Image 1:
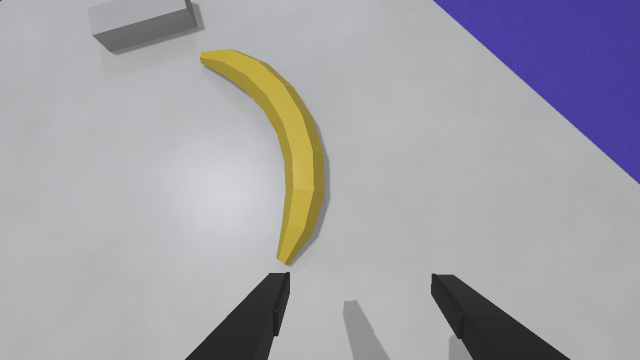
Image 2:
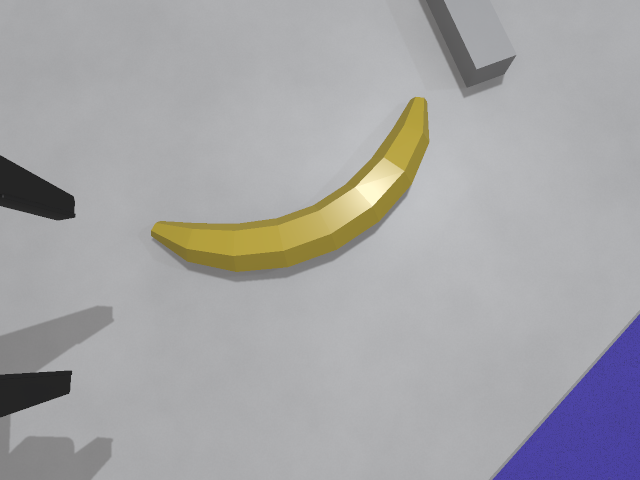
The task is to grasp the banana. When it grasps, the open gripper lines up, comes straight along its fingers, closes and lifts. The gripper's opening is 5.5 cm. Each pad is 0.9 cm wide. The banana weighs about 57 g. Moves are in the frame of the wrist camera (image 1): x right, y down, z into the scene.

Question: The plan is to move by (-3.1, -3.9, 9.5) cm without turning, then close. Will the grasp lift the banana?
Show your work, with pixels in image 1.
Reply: Open fingertips: (254, 181) and (338, 181)
Their height above the table: 0.9 cm
Way in: clear.
The fingers overlap it by 1.5 cm from their tips.
Width at the pads: 2.5 cm
Once gripped, the pads press on it head-on.
Weight: about 57 g
Center of mass: (280, 131)
The pads can hold that.
Answer: Yes.

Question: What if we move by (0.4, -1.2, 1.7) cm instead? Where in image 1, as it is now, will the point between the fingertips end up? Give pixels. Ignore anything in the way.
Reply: (364, 245)

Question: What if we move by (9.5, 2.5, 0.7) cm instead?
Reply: (589, 339)

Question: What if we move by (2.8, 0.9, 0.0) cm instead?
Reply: (432, 305)

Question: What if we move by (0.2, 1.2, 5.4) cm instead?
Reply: (352, 276)

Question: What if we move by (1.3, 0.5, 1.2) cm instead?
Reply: (388, 287)

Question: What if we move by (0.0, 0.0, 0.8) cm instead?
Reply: (357, 277)

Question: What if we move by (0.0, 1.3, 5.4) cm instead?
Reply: (349, 279)
